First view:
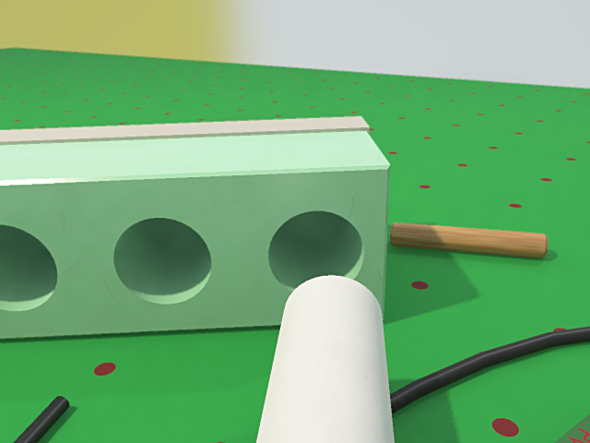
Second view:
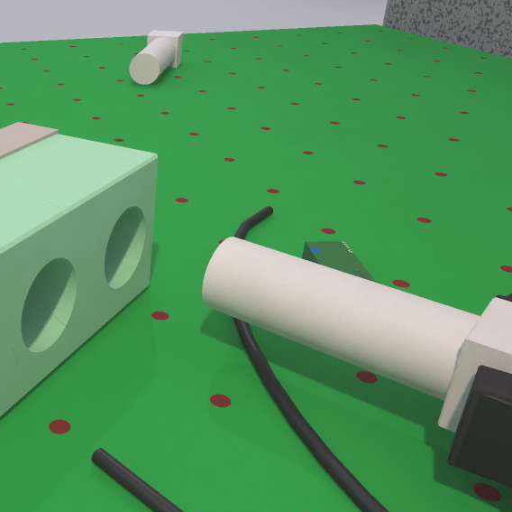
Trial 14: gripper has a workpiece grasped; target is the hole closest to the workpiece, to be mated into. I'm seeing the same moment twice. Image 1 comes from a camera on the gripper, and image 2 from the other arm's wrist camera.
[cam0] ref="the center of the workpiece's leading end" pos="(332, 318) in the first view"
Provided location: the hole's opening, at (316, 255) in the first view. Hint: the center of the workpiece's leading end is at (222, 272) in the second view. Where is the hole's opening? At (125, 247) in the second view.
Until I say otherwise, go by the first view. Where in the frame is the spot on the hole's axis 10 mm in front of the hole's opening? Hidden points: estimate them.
(318, 270)
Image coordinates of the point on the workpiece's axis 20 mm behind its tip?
(329, 371)
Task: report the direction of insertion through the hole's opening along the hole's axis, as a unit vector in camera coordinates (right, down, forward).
[-0.04, -0.39, 0.92]
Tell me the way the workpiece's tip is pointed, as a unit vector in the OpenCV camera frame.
[0.10, -0.40, 0.91]
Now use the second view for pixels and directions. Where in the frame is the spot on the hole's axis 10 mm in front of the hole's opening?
(151, 254)
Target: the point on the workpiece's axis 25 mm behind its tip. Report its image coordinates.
(294, 298)
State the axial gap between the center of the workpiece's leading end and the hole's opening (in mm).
35
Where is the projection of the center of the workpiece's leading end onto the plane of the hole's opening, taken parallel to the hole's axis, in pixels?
(127, 246)
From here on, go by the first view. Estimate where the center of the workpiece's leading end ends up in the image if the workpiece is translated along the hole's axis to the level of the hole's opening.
(320, 255)
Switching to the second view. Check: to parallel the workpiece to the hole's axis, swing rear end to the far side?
yes
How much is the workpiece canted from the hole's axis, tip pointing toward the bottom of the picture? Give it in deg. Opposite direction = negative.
-4
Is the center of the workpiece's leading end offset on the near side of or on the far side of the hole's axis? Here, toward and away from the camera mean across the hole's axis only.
far side
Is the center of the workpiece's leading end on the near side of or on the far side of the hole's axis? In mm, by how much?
1 mm to the far side
